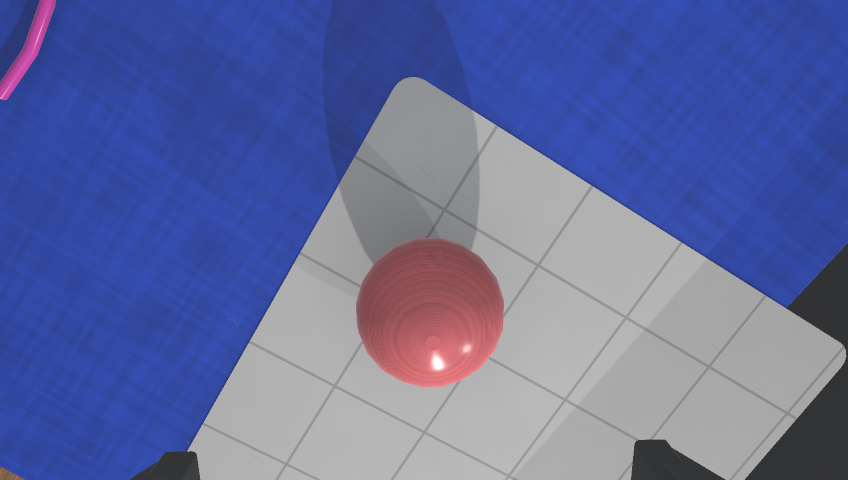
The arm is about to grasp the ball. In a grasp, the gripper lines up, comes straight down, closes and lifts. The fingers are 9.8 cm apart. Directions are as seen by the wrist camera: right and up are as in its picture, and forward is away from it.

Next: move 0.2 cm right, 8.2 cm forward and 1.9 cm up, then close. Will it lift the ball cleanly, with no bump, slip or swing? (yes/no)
no

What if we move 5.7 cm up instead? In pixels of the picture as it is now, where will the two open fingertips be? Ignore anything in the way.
(200, 224) and (631, 217)

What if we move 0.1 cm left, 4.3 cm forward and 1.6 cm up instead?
(256, 363) and (573, 356)

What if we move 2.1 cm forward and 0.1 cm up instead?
(234, 437) and (600, 427)

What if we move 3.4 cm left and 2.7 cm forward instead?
(119, 433) and (473, 424)

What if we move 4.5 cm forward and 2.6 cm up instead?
(261, 327) and (575, 320)

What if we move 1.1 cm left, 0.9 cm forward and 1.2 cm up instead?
(168, 410) and (571, 400)

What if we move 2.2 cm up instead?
(200, 379) and (631, 369)
